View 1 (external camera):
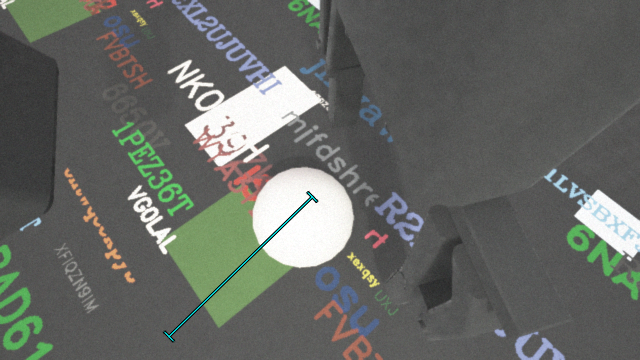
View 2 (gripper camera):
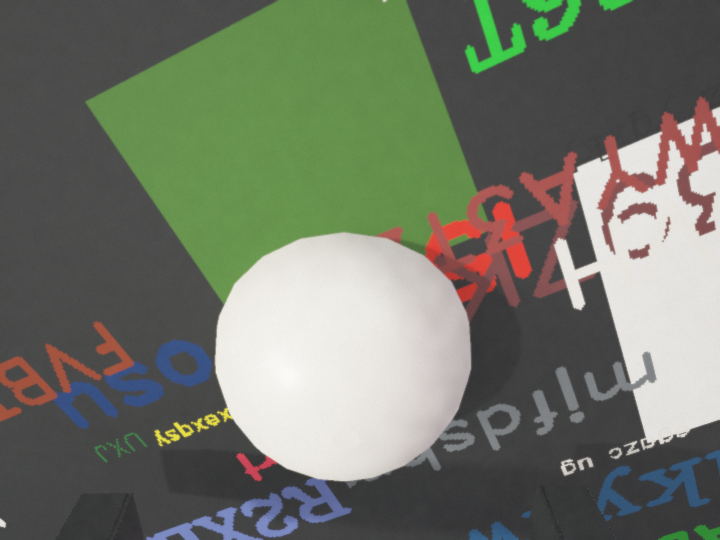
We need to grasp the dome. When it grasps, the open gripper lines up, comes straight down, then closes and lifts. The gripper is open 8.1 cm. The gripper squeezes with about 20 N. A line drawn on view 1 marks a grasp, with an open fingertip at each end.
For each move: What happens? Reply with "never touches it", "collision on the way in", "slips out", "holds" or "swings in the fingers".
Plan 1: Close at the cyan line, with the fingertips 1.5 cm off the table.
collision on the way in
